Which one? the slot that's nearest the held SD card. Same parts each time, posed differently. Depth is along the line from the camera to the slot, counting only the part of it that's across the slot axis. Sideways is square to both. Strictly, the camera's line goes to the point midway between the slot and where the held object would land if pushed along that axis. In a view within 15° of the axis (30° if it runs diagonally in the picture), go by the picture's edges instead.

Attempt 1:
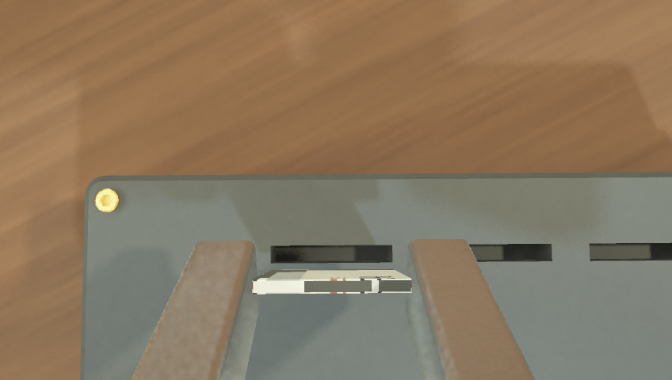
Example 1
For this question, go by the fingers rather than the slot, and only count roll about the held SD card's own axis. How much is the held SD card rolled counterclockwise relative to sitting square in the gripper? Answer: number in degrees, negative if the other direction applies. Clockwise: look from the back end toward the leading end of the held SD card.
0.0
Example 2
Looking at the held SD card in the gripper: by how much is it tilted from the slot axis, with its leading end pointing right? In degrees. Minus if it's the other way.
0.0
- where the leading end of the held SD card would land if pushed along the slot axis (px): [331, 272]

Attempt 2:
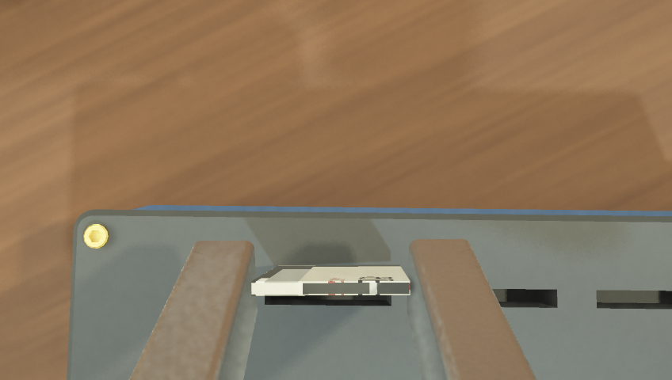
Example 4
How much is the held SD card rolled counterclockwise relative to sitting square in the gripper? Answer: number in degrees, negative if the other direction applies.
0.1
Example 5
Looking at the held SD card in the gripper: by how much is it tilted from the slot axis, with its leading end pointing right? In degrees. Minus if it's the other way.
3.0
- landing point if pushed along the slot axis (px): [338, 269]

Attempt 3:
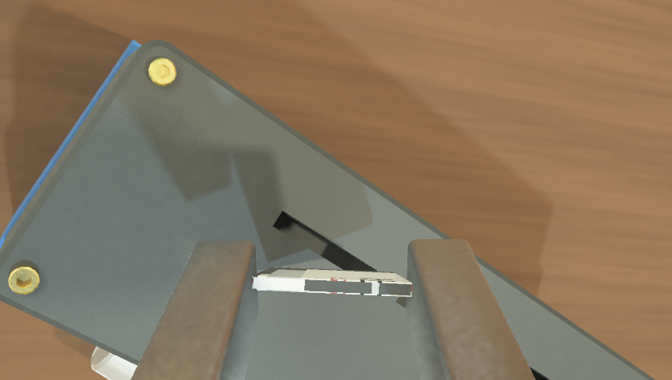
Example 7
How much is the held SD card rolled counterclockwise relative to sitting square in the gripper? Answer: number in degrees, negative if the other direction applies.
-3.0
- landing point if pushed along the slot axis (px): [319, 266]
